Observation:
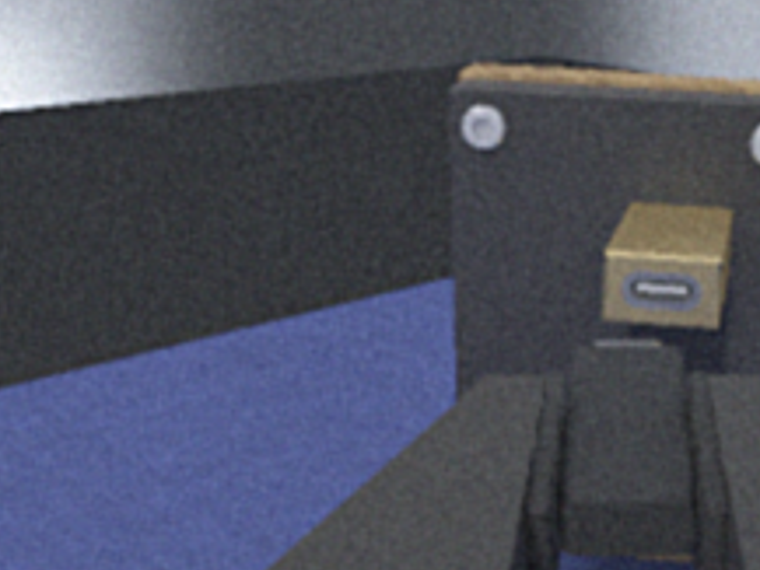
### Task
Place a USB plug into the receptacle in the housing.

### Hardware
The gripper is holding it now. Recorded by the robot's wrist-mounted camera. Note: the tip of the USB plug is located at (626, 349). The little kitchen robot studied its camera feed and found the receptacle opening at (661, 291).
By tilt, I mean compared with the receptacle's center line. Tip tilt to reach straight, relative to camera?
2.4° toward the camera.

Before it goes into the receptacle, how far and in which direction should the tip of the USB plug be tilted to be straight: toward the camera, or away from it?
2.4° toward the camera

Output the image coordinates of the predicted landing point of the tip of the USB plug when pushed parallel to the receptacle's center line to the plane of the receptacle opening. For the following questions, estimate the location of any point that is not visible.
(645, 301)

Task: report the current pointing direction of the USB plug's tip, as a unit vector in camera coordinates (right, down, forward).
[0.00, -0.40, 0.92]

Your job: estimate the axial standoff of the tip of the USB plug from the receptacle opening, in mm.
20

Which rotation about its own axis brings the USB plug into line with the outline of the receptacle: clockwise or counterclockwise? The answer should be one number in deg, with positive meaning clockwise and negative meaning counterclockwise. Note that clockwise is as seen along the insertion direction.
2.0

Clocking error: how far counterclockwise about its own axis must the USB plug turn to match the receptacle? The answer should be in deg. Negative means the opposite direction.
-2.0

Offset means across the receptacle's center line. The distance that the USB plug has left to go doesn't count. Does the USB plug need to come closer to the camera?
Yes.
